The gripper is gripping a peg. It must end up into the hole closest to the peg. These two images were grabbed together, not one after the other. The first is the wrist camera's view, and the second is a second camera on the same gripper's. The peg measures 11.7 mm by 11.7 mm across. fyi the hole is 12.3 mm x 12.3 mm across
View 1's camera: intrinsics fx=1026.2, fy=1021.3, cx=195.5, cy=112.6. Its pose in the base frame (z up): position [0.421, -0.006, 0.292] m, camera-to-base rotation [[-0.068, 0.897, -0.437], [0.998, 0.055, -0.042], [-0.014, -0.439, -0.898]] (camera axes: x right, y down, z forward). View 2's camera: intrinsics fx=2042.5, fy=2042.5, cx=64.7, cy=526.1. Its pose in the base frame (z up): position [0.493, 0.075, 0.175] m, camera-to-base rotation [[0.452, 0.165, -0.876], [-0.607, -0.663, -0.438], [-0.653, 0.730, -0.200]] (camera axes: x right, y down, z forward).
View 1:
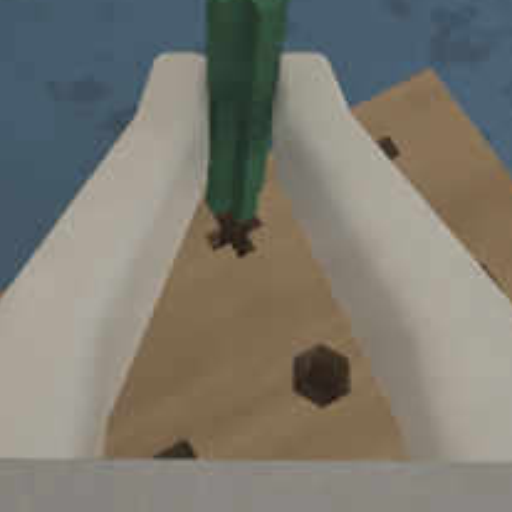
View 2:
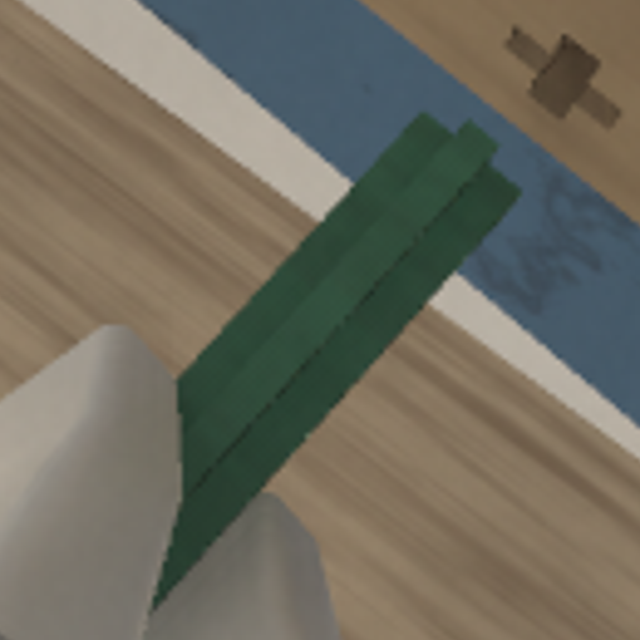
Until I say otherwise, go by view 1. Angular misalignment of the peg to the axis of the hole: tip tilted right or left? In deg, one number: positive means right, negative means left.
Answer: 0
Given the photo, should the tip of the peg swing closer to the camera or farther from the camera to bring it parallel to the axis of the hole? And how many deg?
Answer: 0 degrees
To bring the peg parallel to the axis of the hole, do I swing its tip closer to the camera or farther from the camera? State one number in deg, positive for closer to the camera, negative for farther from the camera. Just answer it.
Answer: 0
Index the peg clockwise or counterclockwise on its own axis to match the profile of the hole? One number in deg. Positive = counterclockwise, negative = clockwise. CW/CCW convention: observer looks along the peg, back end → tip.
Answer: 0
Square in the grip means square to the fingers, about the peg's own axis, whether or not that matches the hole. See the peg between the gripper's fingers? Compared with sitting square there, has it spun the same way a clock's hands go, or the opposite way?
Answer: It has spun the opposite way to a clock's hands, by 30°.
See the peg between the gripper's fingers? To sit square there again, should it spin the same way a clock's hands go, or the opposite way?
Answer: It should spin the same way as a clock's hands, by 30°.
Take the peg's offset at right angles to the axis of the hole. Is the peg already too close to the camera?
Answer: No
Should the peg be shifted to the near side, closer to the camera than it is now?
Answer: Yes
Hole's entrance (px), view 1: (233, 230)
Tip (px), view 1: (234, 197)
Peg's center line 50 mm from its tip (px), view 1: (242, 86)
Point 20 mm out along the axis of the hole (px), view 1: (235, 197)
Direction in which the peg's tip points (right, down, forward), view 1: [0.01, 0.44, 0.90]
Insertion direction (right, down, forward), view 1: [0.01, 0.44, 0.90]
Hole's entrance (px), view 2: (562, 78)
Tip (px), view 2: (468, 158)
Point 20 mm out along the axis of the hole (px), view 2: (425, 234)
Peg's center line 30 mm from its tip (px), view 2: (256, 393)
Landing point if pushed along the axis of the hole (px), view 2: (535, 81)
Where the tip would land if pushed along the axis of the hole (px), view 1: (233, 213)
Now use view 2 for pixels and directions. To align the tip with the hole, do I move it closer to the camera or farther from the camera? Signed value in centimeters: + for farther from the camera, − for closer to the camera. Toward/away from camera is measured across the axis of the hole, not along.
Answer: -0.35
